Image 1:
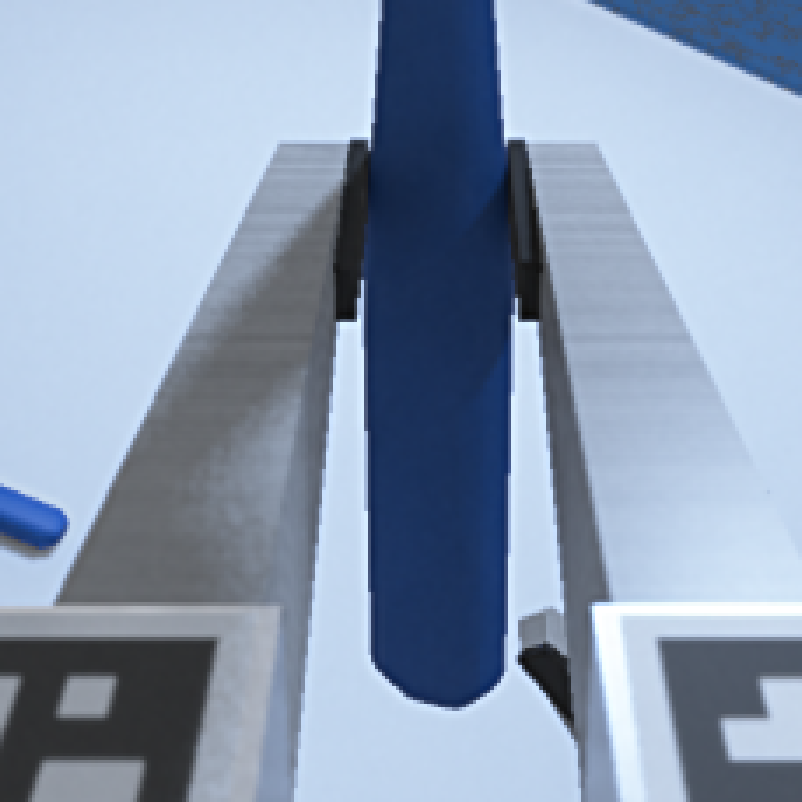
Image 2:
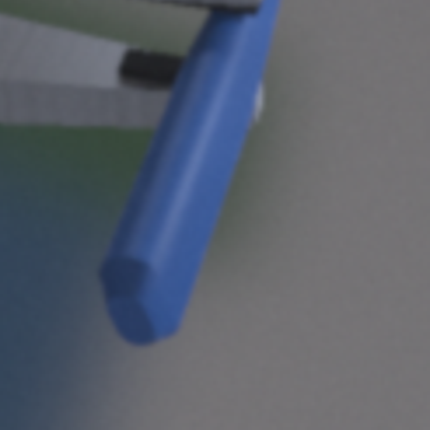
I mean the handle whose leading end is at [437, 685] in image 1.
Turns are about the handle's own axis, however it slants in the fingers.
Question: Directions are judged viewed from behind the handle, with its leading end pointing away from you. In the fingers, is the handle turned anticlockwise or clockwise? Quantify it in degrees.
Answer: 17° clockwise
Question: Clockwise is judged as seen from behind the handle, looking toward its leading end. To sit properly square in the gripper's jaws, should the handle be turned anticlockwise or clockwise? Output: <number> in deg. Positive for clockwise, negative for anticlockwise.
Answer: -17
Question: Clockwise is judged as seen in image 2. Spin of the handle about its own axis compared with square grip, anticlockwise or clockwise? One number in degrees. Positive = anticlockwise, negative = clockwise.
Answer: 17
